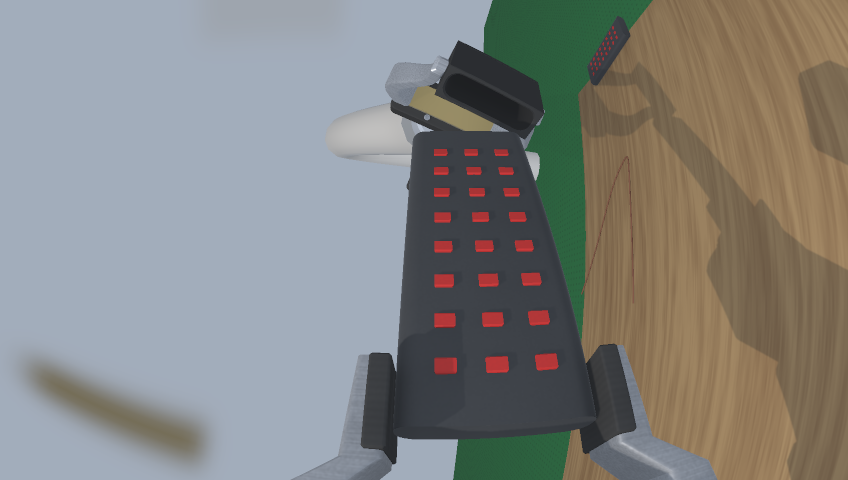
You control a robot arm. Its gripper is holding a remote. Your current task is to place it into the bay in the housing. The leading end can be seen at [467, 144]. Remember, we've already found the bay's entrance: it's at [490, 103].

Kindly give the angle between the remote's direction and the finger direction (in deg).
0°
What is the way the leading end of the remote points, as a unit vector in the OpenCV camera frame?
[0.02, -0.73, 0.69]
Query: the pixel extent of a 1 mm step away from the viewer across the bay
1.8
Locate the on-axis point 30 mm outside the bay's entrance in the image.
[487, 135]
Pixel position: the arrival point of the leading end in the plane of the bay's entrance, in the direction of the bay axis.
[472, 109]
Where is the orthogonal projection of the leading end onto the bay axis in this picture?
[487, 138]
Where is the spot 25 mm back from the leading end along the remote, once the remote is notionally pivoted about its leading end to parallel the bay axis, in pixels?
[461, 180]
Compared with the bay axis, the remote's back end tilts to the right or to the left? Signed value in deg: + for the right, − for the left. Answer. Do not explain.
9
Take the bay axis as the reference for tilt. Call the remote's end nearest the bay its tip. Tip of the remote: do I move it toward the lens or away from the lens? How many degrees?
Toward the lens, 2°
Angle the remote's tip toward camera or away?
toward
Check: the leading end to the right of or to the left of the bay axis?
Left
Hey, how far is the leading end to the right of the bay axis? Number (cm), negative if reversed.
-0.84
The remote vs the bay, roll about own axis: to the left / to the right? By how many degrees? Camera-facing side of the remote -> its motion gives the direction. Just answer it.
Left, 25°
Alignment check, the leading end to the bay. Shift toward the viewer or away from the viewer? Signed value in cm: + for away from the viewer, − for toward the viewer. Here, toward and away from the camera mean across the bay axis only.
-0.42
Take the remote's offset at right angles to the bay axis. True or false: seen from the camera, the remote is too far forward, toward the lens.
False
